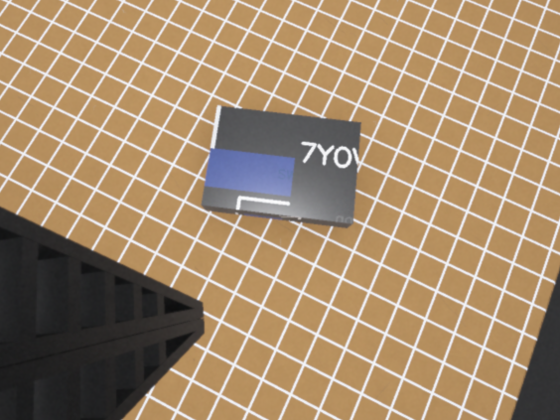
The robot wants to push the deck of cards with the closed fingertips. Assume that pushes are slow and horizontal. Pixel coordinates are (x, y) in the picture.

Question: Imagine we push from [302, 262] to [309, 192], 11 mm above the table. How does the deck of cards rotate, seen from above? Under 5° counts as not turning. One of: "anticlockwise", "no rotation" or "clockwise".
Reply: anticlockwise

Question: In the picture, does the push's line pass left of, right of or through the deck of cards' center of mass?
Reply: Right of it

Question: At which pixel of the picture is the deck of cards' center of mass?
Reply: [282, 167]

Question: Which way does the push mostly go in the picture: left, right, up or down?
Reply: up
